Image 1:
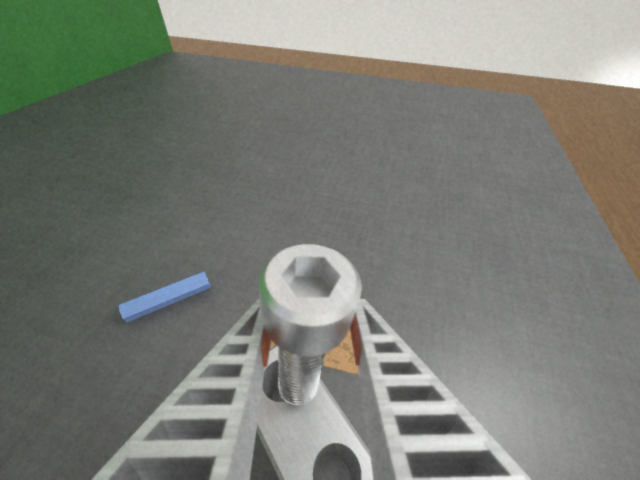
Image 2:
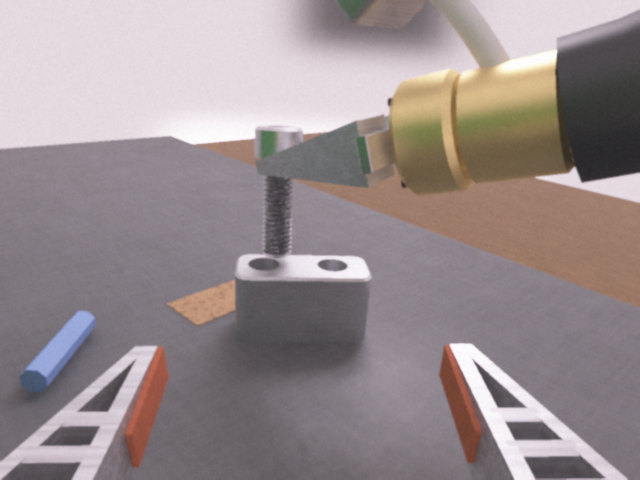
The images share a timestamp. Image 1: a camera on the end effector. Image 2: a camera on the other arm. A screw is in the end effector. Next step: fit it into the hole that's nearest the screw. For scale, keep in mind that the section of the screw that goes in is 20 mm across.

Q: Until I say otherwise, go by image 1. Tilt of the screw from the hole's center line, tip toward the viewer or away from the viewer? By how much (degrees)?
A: 3° toward
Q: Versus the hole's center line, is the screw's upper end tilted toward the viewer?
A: No
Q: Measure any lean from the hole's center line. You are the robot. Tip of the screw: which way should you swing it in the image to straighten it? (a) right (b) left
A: a
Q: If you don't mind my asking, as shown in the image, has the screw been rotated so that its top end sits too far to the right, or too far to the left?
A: Its top end sits 5° too far to the right.
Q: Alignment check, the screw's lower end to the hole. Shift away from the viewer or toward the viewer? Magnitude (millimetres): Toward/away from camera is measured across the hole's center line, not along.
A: 6.3 mm away
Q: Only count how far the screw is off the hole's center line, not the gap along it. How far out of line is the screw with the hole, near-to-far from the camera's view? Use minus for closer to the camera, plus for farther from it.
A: -6.3 mm
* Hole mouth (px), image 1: [282, 379]
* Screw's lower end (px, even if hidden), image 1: [297, 384]
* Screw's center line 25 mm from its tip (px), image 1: [300, 363]
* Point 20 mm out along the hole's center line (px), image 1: [278, 365]
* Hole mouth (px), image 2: [263, 263]
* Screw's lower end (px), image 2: [276, 253]
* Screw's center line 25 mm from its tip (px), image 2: [277, 218]
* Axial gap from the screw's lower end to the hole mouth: 5.6 mm
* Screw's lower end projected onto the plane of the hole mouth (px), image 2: [276, 261]
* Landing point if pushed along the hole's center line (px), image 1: [298, 388]
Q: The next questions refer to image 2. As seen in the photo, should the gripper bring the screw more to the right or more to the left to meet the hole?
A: It should bring it more to the left.
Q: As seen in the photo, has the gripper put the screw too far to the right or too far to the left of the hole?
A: It has put it too far to the right.
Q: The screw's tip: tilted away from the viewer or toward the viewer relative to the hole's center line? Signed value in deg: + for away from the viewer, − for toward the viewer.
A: -6
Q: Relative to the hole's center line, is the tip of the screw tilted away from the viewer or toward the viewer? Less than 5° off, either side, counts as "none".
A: Toward
